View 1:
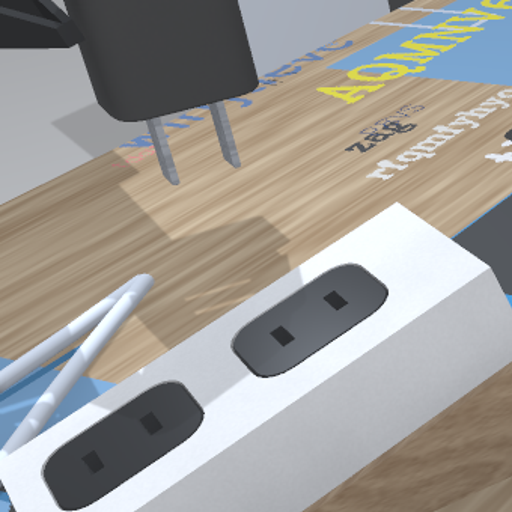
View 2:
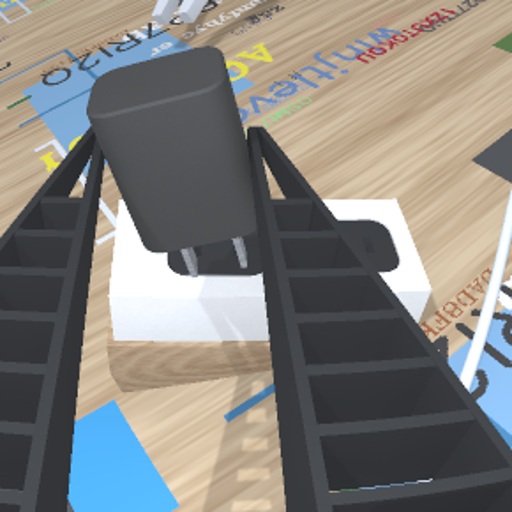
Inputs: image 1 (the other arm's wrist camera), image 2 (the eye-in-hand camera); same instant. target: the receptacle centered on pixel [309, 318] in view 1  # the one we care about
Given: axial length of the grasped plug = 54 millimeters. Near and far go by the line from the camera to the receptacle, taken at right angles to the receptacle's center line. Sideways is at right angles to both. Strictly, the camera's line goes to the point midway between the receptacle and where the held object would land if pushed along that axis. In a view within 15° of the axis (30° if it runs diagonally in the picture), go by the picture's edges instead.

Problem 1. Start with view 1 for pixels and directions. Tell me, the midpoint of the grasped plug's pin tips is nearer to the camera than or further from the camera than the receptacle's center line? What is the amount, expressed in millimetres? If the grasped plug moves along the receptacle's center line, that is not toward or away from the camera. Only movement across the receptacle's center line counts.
30.8 mm further
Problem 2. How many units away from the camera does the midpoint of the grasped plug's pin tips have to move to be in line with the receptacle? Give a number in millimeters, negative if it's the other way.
-30.8
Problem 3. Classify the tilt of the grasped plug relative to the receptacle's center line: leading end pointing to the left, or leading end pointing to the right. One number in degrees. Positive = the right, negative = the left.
-16
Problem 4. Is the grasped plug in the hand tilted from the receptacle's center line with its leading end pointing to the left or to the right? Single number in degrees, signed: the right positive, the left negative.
-16
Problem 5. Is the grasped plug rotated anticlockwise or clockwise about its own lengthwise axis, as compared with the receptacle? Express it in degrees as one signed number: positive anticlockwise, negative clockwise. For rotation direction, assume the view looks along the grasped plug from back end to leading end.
0
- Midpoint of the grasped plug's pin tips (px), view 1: (202, 172)
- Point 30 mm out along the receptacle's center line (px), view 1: (228, 196)
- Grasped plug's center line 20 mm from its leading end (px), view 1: (174, 76)
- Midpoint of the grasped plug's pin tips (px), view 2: (219, 264)
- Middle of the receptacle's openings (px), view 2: (217, 246)
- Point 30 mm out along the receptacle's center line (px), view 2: (221, 171)
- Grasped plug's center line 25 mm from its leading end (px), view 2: (192, 189)
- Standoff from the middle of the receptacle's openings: 23.9 mm
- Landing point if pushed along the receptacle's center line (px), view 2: (215, 323)
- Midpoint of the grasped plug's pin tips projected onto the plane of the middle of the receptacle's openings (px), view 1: (263, 263)
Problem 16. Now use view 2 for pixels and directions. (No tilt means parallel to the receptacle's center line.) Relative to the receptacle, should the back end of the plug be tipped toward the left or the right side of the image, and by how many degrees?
Toward the right side, 16 degrees
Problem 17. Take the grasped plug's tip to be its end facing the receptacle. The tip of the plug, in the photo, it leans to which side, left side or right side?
right
